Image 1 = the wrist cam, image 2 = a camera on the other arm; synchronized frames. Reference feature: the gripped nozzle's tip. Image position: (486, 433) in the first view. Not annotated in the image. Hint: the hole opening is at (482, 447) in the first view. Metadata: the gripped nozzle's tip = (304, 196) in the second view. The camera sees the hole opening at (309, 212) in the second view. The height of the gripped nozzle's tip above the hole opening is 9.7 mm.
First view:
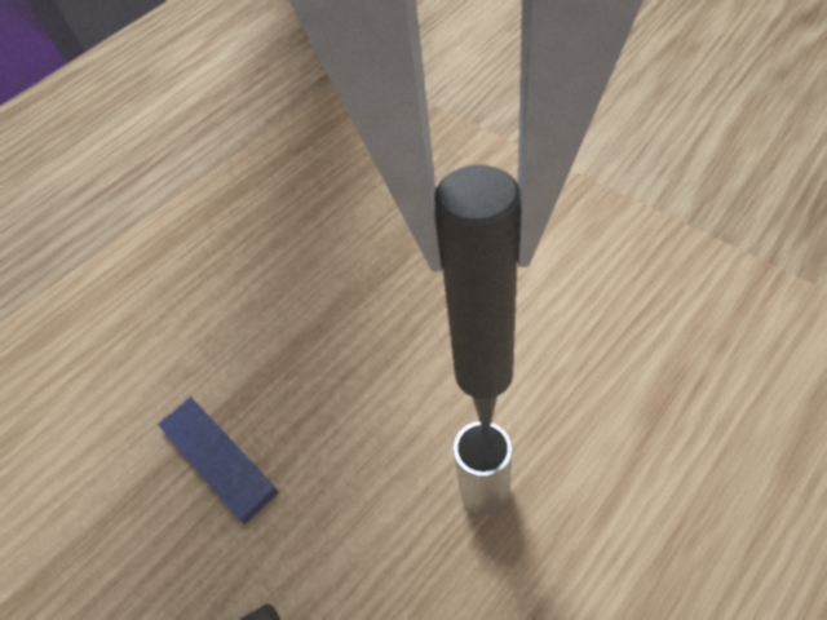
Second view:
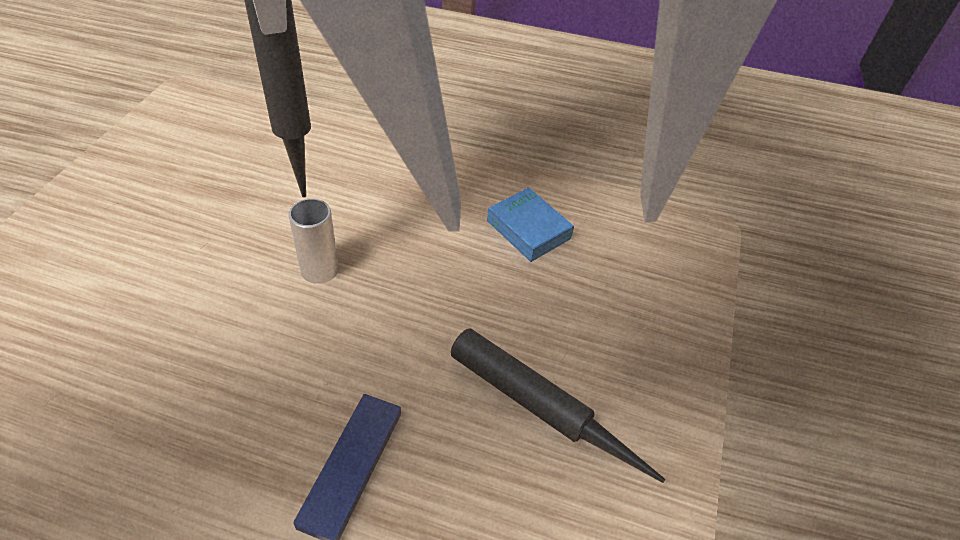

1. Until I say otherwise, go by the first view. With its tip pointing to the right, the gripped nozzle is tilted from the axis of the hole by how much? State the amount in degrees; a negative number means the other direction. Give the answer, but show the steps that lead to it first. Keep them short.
Tip at (486, 433)
50 mm back along its center line: (483, 355)
If it were straight, that would be at (482, 355)
The difference has a component of 0.3 px to the right
At about 3.72 px/mm, that's 0.3 / 3.72 = 0.1 mm
Its upper end leans asin(0.1 / 50) = 0° that way
Answer: 0
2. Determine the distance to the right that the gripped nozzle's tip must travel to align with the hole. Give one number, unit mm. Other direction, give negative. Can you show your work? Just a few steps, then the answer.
Tip at (486, 433), hole at (482, 447)
Gap along the axis ≈ 9.7 mm
Pushed straight in, it lands at (486, 444)
Its miss has a component of 4.3 px to the right
Scale that way ≈ 2.9 px/mm
Offset = 4.3 / 2.9 = 1.5 mm
Answer: -1.5
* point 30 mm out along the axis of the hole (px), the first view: (480, 408)
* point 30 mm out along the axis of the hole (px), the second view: (301, 164)
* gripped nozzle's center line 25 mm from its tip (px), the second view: (296, 155)
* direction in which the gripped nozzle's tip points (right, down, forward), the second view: [-0.06, 0.65, 0.76]
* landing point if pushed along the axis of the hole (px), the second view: (306, 210)
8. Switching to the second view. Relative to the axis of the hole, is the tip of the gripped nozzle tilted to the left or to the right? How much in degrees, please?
0 degrees
